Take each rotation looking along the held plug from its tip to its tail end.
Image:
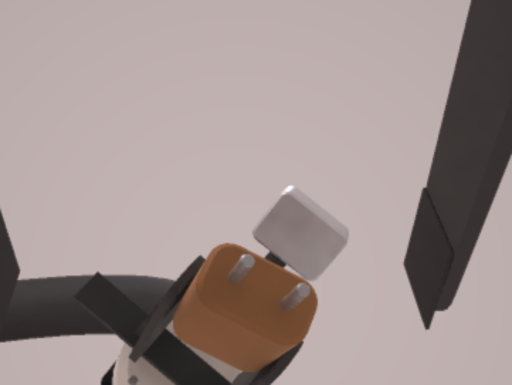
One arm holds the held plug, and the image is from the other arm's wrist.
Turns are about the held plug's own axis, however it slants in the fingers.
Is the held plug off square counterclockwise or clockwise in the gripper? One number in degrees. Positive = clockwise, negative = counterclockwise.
-14
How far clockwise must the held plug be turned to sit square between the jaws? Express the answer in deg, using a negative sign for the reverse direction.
14
